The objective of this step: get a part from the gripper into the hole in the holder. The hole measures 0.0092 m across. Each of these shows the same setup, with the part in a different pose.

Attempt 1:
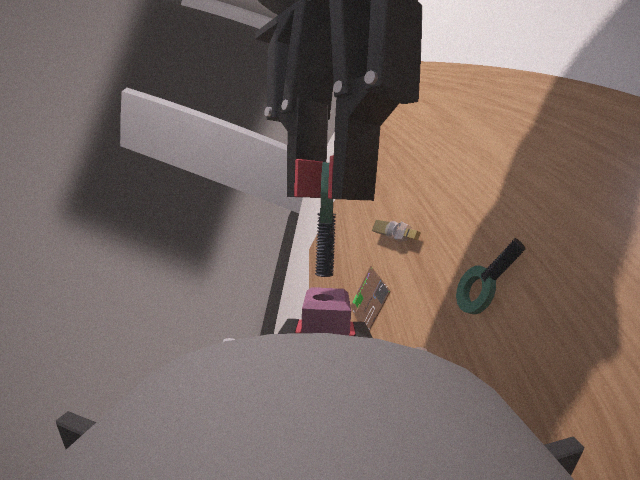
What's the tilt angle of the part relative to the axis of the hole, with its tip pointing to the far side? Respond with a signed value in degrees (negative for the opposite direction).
0.0

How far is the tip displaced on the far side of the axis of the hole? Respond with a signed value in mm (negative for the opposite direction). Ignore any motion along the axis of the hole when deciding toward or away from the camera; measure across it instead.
0

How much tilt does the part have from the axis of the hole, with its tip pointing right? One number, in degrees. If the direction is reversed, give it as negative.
0.0

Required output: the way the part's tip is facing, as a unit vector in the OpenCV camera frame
[-0.04, 0.99, 0.14]

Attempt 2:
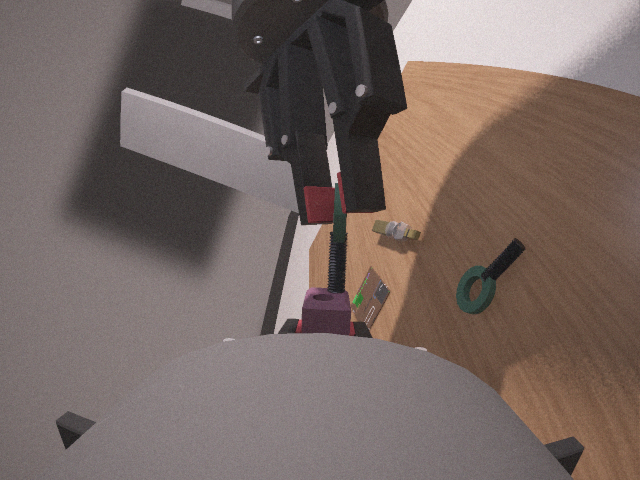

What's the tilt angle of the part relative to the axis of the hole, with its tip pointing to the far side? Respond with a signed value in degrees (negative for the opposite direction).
0.3

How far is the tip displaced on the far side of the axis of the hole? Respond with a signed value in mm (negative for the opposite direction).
4

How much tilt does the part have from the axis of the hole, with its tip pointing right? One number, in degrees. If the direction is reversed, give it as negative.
0.1

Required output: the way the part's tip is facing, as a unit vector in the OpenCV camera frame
[-0.04, 0.99, 0.14]

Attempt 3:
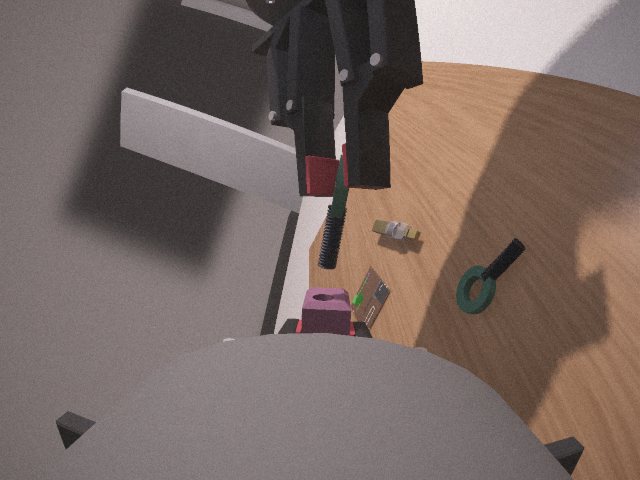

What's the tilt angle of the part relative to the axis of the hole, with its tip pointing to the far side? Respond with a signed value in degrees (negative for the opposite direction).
8.6

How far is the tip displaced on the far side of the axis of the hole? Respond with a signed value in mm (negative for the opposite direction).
2

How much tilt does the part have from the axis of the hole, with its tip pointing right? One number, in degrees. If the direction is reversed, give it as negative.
-7.5

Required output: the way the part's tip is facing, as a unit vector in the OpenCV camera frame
[-0.16, 0.94, 0.28]

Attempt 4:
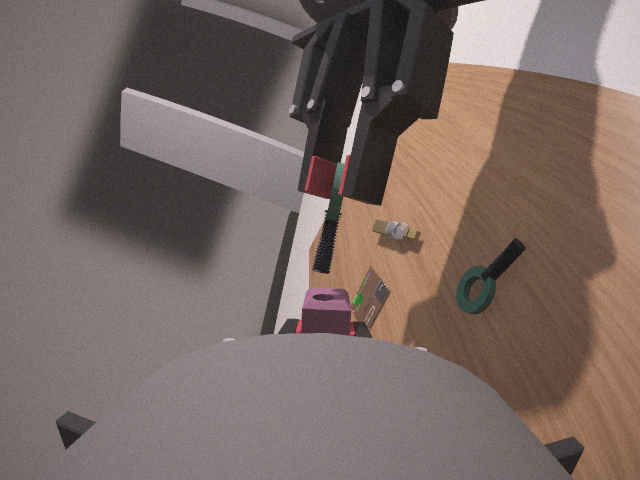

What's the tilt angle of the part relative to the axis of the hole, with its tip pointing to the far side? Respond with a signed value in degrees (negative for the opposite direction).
-5.0

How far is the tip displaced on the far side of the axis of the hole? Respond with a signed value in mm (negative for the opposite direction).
1

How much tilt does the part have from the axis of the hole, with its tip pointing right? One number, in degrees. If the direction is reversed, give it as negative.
-9.6

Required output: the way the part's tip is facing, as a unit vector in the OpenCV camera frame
[-0.21, 0.98, 0.05]

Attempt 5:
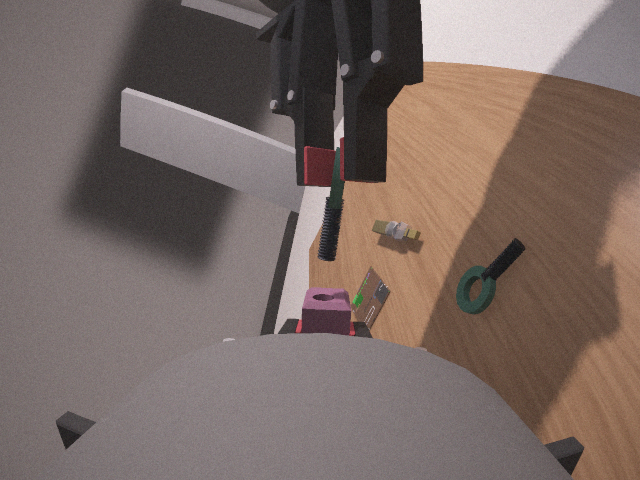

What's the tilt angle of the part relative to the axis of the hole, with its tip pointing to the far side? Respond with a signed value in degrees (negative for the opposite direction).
5.8

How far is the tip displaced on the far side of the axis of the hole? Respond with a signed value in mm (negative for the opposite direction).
3

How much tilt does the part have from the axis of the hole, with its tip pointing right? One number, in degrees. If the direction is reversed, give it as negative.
-5.8

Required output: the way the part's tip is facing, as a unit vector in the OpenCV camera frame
[-0.14, 0.96, 0.24]

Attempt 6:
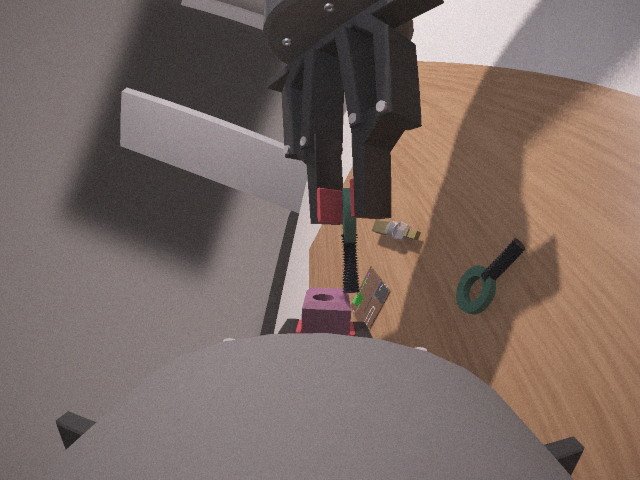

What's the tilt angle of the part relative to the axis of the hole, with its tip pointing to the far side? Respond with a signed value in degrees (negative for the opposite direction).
-10.4

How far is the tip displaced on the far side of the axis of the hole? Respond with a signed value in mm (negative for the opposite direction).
7

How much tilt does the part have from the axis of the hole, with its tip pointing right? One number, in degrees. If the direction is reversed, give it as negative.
4.7

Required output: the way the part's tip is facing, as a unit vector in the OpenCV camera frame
[0.03, 1.00, -0.05]

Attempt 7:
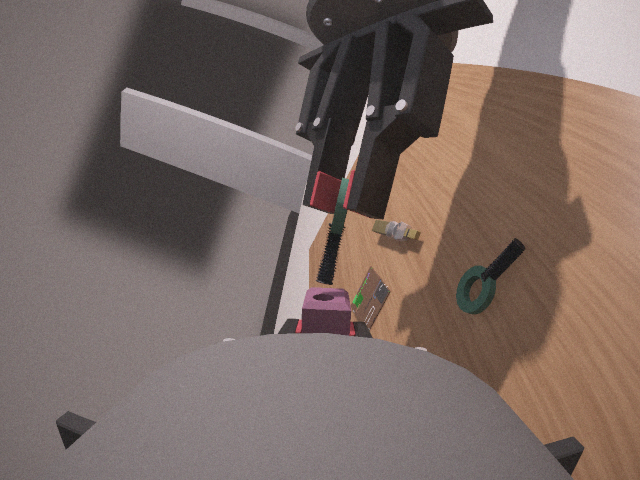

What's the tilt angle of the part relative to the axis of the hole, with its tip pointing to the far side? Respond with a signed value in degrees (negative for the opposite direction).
-8.6

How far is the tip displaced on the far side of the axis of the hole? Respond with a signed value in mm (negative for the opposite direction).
4

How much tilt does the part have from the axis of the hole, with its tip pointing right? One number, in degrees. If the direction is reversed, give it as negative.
-10.5

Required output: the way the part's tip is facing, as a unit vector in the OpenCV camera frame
[-0.22, 0.97, -0.01]

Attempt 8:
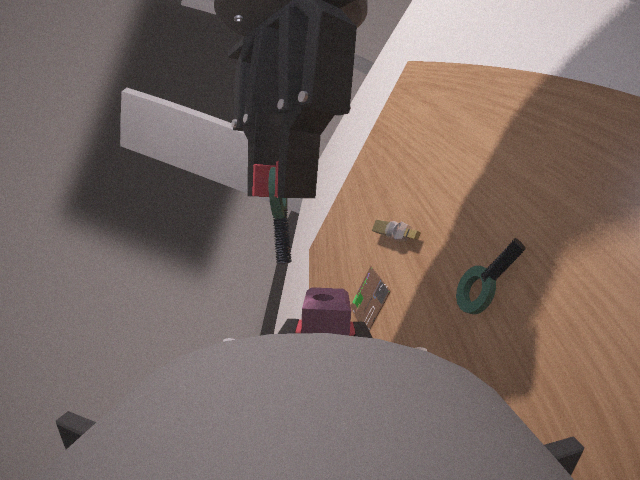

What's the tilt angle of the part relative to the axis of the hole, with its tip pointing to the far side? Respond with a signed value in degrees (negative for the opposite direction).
0.3

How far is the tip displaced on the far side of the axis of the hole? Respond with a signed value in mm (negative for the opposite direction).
24

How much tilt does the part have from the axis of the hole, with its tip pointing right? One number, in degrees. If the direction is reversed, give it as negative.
5.8

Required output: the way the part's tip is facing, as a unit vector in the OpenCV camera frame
[0.06, 0.99, 0.15]
